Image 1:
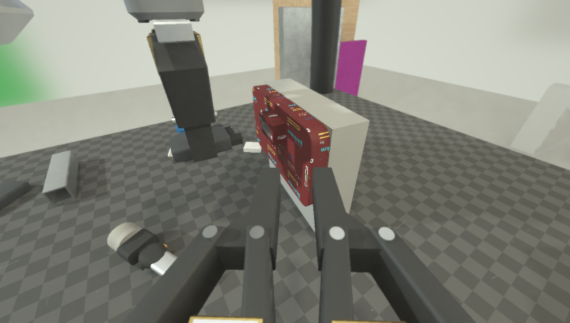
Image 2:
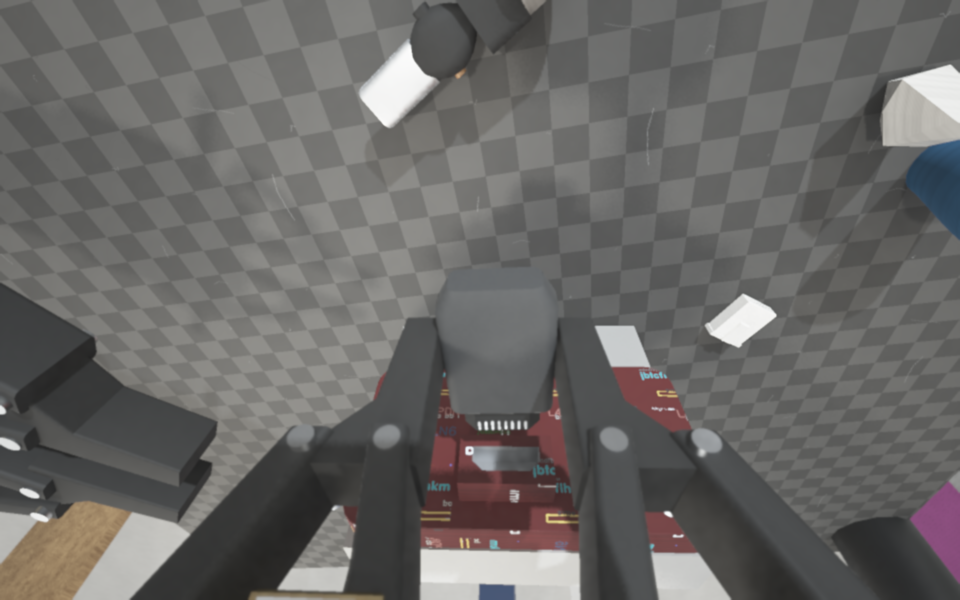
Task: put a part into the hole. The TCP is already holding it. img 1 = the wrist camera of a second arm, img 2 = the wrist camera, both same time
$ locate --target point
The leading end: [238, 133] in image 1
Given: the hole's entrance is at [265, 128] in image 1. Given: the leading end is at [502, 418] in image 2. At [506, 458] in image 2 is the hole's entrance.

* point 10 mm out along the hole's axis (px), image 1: [254, 130]
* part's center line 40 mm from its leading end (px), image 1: [185, 146]
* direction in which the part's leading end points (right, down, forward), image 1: [0.89, -0.28, 0.36]
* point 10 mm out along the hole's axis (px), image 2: [506, 440]
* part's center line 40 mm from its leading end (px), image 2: [496, 311]
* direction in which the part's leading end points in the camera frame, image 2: [0.07, 0.80, 0.60]
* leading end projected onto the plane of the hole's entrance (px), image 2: [502, 462]
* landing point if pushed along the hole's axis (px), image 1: [266, 127]
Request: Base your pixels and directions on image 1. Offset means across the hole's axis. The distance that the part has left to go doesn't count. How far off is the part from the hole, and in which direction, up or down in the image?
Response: 0.7 mm up
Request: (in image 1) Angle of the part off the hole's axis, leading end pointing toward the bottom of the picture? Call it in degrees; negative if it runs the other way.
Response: -2
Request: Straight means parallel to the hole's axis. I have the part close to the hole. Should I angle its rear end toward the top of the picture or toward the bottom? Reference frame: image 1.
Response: Top
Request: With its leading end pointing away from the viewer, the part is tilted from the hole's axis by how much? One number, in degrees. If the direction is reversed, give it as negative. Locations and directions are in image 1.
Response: 1
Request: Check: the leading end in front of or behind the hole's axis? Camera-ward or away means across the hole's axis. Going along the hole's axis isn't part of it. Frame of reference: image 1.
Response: in front
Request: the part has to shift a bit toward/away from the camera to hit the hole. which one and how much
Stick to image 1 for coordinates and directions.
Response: away, 1.7 mm
